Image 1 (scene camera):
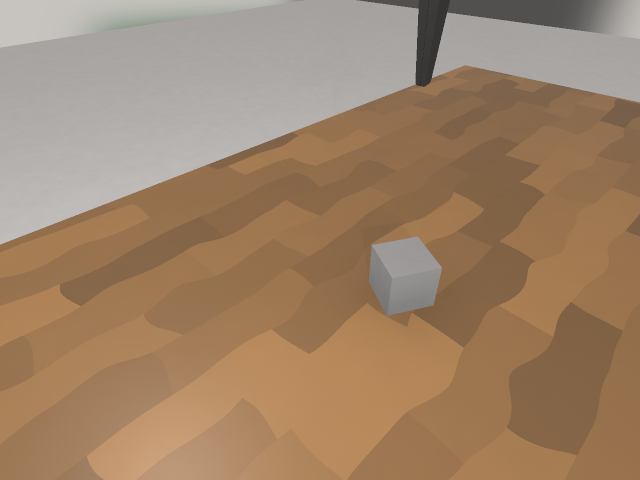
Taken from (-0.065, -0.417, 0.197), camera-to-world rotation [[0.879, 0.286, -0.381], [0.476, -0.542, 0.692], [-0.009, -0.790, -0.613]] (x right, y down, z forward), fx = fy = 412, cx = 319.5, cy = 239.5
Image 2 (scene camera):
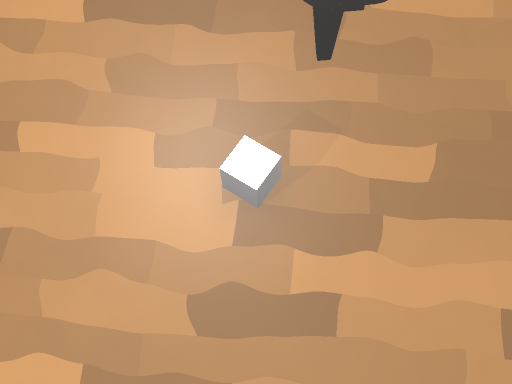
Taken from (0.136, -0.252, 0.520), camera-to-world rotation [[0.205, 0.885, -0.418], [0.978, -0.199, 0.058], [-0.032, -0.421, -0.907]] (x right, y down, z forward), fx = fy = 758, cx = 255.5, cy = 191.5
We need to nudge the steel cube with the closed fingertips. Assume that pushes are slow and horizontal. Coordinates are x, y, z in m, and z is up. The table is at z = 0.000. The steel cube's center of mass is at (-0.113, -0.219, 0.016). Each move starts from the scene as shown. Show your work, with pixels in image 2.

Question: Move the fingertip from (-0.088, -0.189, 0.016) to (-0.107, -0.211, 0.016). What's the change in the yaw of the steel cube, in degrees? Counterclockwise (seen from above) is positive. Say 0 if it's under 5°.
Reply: Center of mass: (251, 172)
Path: (298, 194) to (263, 177)
The line of the push goes through the center of mass.
That leaves almost no lever to turn it.
Answer: 0

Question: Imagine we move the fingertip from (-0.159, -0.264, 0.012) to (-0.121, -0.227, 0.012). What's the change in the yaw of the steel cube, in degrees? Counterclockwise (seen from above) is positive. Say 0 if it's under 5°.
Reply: Center of mass: (251, 172)
Path: (182, 133) to (239, 167)
The line of the push goes through the center of mass.
That leaves almost no lever to turn it.
Answer: 0
